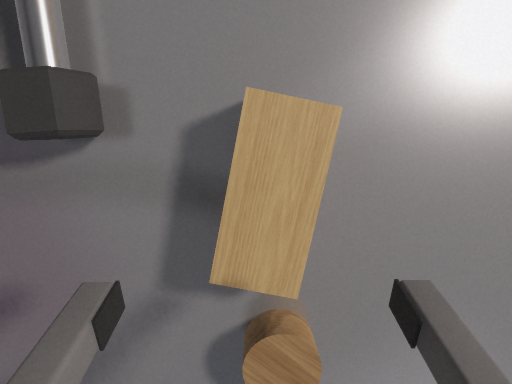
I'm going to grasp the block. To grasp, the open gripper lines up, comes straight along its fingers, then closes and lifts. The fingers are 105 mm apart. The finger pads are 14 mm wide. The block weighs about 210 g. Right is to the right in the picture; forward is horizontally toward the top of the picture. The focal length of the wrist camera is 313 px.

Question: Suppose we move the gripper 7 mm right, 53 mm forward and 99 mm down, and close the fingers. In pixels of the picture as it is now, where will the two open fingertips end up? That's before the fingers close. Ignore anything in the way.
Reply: (189, 151) and (344, 150)

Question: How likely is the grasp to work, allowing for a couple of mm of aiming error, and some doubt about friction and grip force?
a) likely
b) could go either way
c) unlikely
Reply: a

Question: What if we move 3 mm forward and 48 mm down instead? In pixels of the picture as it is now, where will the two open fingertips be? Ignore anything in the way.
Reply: (159, 246) and (353, 245)

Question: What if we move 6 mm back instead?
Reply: (123, 308) and (389, 307)

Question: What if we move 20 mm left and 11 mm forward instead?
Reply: (68, 266) and (340, 264)

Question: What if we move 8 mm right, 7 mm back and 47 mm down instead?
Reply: (173, 265) and (366, 264)

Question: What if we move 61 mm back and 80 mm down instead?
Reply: (177, 322) and (333, 321)

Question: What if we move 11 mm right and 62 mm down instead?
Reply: (185, 243) and (364, 242)

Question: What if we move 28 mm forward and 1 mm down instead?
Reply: (119, 223) and (394, 222)
